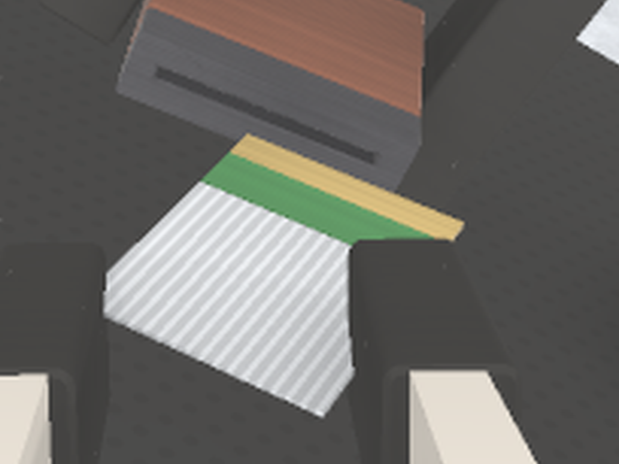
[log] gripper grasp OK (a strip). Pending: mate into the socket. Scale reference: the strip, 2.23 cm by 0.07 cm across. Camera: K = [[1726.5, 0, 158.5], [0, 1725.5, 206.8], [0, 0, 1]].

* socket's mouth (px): (267, 117)
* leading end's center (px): (352, 180)
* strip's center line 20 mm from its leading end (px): (261, 284)
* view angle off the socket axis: 31 degrees
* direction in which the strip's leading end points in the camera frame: [0.47, -0.46, 0.75]
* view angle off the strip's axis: 36 degrees
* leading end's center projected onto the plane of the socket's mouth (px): (355, 153)
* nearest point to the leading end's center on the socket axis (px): (262, 143)

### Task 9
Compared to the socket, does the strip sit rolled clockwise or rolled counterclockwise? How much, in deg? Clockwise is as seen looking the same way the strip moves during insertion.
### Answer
12 degrees counterclockwise

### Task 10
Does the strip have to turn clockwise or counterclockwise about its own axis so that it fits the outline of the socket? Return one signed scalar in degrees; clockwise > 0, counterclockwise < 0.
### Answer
12

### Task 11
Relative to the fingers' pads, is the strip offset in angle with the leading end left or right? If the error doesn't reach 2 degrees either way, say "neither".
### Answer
right

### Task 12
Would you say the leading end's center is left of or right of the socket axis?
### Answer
right

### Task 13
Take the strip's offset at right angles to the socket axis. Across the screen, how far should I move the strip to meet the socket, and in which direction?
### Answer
9 mm to the left

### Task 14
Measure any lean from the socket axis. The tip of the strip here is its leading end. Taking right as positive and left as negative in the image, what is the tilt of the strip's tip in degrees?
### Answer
20°

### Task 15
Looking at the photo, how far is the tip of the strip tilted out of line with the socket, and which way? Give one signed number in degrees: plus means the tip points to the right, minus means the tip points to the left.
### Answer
20°

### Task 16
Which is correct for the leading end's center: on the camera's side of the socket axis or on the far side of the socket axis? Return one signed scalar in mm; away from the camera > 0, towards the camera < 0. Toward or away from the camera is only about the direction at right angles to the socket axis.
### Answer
3

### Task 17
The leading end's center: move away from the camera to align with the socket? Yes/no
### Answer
no

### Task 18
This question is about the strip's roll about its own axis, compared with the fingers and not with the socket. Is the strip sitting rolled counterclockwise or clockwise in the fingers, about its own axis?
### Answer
clockwise
